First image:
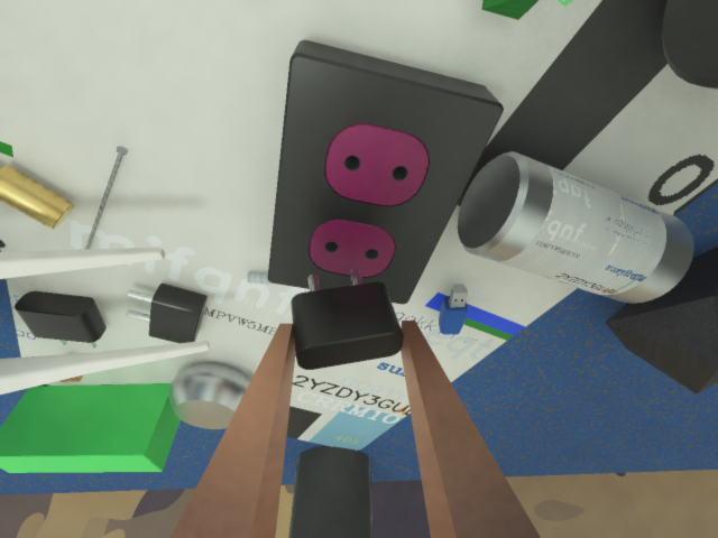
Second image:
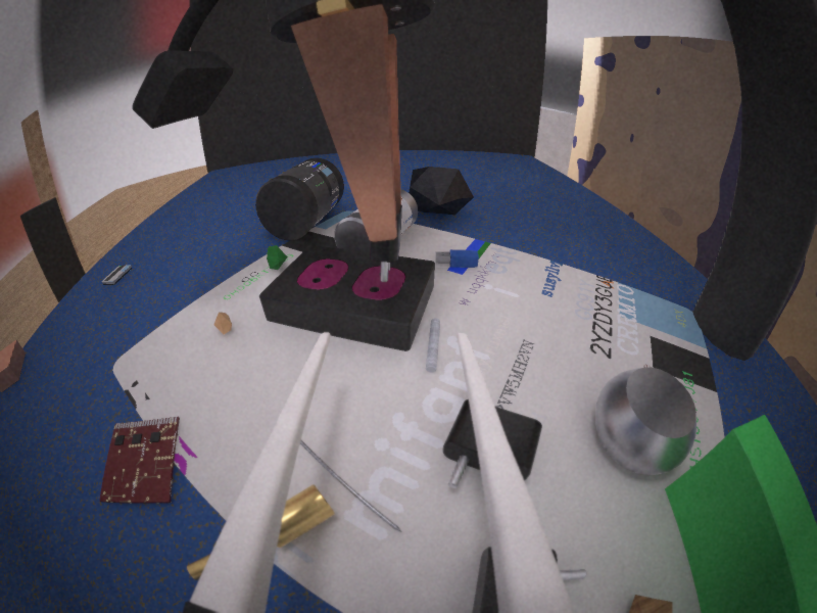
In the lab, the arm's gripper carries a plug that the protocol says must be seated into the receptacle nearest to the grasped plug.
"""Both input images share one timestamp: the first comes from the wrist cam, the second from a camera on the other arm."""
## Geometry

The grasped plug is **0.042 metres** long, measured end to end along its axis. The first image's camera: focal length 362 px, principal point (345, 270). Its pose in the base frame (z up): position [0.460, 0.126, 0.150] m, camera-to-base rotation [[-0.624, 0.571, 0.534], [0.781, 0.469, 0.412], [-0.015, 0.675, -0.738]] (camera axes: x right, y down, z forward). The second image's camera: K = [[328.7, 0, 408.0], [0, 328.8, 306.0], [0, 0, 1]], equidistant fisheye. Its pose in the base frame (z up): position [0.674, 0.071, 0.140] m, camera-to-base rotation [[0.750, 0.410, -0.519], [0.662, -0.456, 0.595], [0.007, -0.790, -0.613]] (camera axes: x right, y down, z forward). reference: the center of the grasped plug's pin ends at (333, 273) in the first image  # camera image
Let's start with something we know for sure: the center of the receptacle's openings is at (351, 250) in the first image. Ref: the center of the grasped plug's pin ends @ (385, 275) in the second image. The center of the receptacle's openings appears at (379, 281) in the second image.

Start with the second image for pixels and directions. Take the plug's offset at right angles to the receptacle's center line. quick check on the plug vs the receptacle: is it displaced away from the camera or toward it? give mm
toward the camera, 9 mm
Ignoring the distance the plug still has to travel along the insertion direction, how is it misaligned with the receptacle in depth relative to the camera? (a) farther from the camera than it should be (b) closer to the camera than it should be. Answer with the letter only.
b
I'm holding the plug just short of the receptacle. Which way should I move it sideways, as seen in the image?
Left.
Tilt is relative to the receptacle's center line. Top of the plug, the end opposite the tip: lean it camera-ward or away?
Camera-ward
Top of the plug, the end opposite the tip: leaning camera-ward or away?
Away
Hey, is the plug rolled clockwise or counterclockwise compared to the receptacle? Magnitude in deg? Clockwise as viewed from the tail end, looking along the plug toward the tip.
Counterclockwise, 14°
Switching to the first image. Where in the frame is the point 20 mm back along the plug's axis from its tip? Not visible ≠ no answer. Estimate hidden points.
(341, 307)
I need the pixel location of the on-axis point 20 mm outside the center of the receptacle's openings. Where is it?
(351, 281)
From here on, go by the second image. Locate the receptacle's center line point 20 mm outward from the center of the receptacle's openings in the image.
(378, 254)
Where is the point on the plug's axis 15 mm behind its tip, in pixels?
(386, 251)
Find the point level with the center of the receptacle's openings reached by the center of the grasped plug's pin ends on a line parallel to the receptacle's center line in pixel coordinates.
(385, 288)
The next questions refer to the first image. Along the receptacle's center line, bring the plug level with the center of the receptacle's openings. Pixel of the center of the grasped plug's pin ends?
(334, 259)
